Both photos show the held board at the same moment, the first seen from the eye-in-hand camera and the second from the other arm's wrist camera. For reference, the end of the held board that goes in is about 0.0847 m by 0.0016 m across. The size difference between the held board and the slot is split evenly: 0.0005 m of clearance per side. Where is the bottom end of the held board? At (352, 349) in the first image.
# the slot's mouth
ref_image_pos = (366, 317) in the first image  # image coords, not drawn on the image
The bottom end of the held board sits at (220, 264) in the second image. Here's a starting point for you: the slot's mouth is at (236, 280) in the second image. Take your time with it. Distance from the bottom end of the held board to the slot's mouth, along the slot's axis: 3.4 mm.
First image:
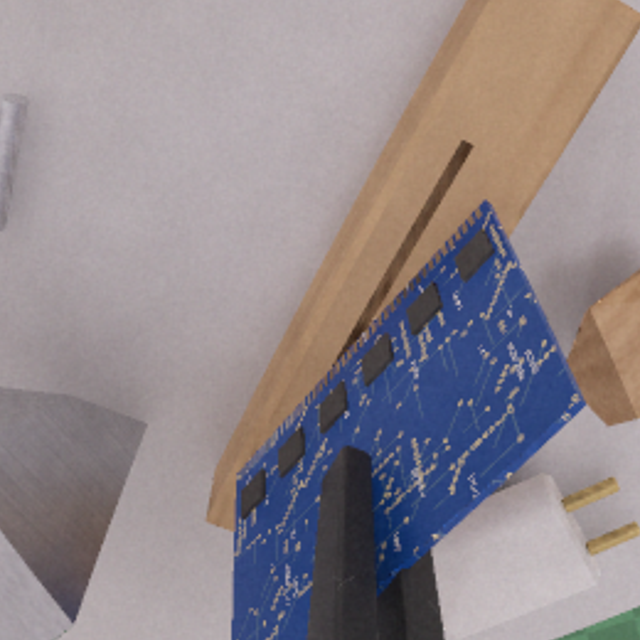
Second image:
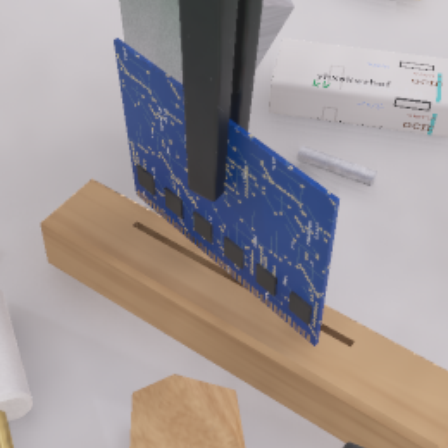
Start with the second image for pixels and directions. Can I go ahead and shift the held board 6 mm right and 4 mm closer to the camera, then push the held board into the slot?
Not yet. Tilt the held board's back end 2.3° right and 4.0° farther from the camera, pivoting on its leading end. Twist it 12.0° counterclockwise, as seen from its back end. Then make that move, and push it straight in.

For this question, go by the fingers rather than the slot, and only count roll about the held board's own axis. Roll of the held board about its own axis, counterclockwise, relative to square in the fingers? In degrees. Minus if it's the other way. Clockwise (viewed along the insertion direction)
-12.0
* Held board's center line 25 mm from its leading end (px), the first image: (362, 422)
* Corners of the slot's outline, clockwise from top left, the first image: (459, 144), (471, 150), (291, 460), (281, 456)
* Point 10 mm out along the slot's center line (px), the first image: (367, 341)
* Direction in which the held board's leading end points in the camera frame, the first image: [-0.11, -0.57, 0.81]
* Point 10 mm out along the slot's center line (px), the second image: (238, 259)
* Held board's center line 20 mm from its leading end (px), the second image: (219, 224)
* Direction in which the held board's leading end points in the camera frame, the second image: [0.06, 0.57, 0.82]
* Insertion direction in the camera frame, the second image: [0.02, 0.63, 0.78]
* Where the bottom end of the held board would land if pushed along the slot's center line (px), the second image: (220, 270)
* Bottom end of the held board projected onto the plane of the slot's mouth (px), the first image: (352, 341)

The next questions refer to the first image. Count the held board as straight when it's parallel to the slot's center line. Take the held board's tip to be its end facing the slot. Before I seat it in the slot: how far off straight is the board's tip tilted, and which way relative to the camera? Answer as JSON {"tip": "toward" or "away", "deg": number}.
{"tip": "toward", "deg": 1.9}

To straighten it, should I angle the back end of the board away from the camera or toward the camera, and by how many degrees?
Toward the camera, 1.9 degrees
